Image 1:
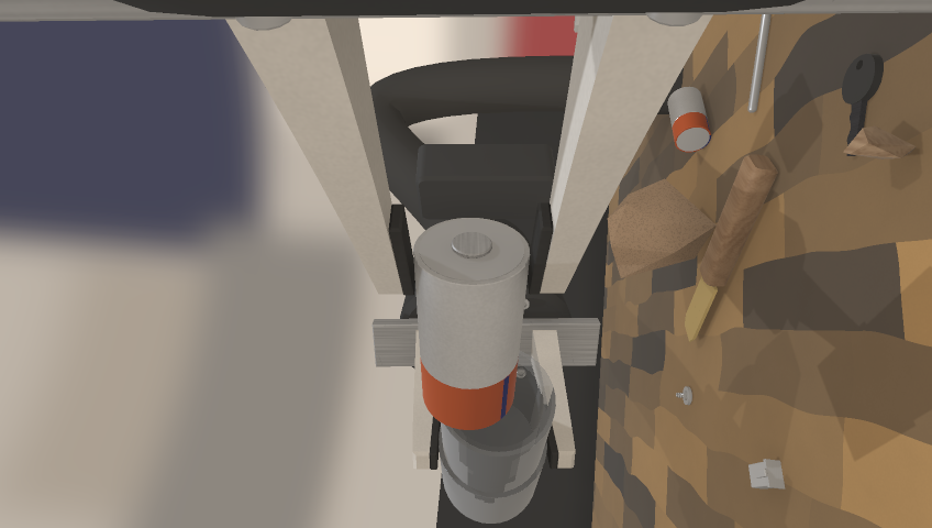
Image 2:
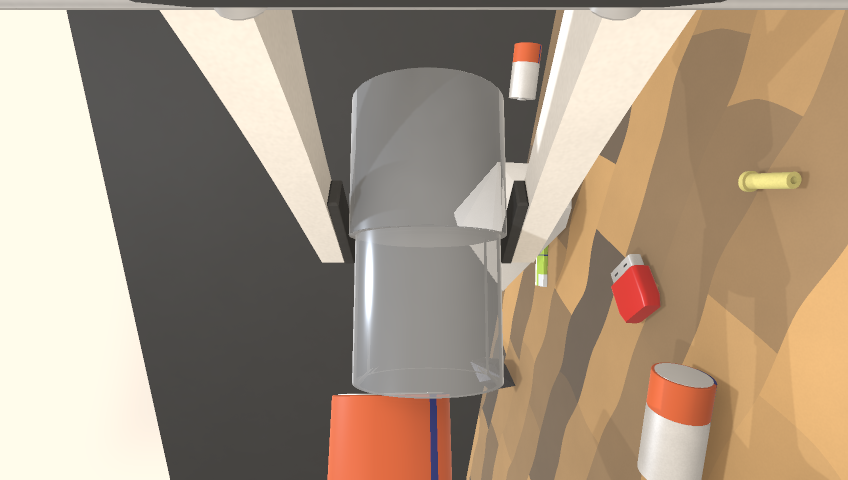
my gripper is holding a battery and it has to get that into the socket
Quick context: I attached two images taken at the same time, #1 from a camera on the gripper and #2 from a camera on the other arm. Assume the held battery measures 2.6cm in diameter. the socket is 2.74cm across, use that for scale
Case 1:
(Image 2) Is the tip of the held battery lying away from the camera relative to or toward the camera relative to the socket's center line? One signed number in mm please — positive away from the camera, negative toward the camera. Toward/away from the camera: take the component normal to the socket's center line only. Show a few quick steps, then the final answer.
Image 2: leading end at x=391, y=393, socket at x=427, y=380
Image 1: leading end at x=468, y=390, socket at x=496, y=396
Let g be the gap along the axis, d the offset away from image 2's camera, and s the offset to the right in image 2
s ≈ -8.2 mm
In image 2 it looks 2.7 mm out along the axis: 0.98 g - 0.19 d - 0.01 s = 2.7
In image 1 it looks 0.6 mm out along the axis: 0.43 g - 0.9 d + 0.08 s = 0.6
Solving: g = 2.6 mm, d = -0.1 mm
=> -0.1
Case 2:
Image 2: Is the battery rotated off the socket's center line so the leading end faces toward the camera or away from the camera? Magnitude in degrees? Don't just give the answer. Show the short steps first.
Leading end at x=391, y=393
10 mm back along its center line: x=390, y=442
If it were straight, that would be at x=390, y=440
The difference has a component of 3.2 px toward the camera
At about 1.56 px/mm, that's 3.2 / 1.56 = 2.1 mm
Its tail end leans asin(2.1 / 10) = 12° that way, so its leading end points away from the camera
=> 12° away
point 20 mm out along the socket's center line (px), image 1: x=500, y=361
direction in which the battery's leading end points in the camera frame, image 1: [-0.02, 0.80, 0.59]
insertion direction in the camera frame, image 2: [0.00, -0.99, 0.14]
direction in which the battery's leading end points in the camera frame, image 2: [-0.02, -0.94, 0.34]
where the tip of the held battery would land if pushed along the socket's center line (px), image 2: x=391, y=380
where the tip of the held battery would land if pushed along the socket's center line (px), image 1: x=468, y=394
